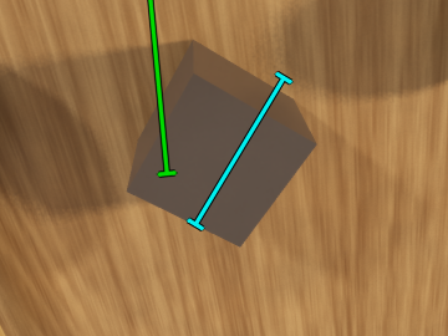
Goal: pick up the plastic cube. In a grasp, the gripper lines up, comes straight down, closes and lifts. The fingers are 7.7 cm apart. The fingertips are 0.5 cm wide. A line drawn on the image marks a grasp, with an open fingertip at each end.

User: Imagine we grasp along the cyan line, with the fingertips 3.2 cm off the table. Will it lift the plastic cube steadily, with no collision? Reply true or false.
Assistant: true
